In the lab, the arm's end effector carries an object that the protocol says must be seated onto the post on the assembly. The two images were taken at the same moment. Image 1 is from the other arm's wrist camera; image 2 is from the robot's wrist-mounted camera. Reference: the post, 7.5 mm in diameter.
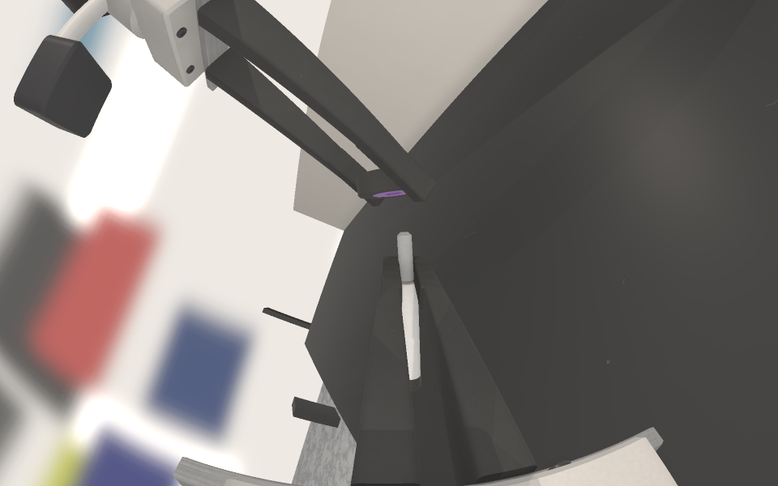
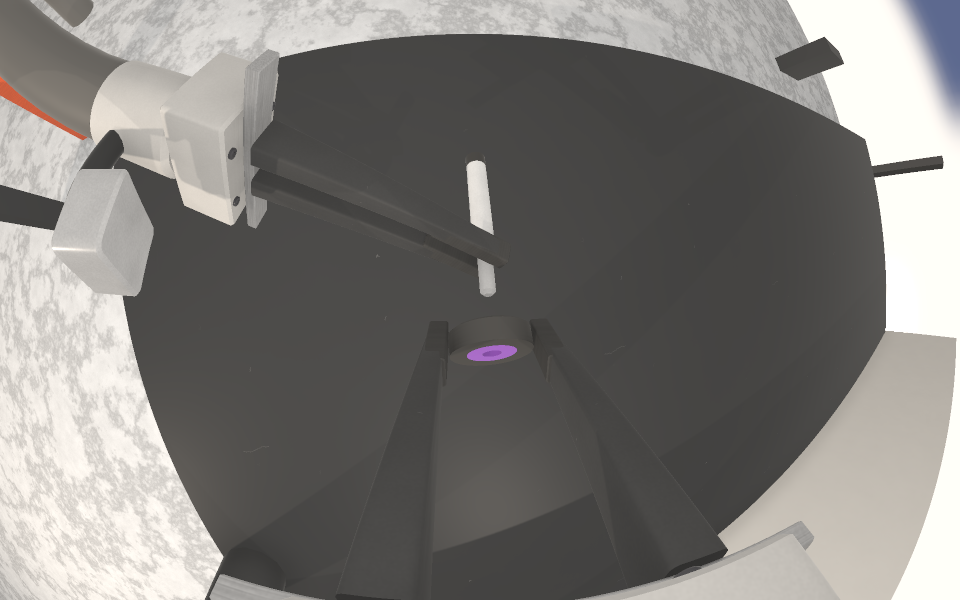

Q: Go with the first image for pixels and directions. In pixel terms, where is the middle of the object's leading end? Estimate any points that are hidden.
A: (393, 193)

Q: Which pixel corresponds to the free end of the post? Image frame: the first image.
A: (404, 232)

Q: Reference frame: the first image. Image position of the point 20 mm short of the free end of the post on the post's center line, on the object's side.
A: (401, 193)

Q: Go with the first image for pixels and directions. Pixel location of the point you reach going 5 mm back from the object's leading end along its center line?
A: (392, 184)

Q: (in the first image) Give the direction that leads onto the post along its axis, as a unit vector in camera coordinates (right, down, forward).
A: [0.06, 1.00, 0.07]

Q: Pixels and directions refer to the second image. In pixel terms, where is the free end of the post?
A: (488, 295)

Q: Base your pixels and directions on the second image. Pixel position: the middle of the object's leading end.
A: (489, 331)

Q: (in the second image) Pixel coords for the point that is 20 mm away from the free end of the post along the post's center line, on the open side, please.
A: (492, 336)

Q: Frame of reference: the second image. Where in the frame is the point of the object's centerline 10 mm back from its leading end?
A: (492, 353)

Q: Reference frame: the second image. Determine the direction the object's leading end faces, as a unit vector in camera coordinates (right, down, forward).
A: [-0.11, -0.90, 0.42]

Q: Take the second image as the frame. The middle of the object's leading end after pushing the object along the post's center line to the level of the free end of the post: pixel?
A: (485, 289)

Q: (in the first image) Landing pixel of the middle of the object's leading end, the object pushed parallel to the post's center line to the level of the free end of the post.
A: (395, 232)

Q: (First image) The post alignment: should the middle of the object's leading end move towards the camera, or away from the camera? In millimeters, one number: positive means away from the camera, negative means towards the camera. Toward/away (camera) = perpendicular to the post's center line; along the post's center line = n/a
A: +4.3

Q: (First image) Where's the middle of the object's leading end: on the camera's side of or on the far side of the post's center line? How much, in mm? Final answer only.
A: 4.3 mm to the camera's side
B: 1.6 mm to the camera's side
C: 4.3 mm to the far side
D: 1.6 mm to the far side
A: A

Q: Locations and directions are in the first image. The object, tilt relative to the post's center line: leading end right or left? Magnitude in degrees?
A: Right, 3 deg

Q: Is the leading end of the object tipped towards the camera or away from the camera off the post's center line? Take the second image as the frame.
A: Away
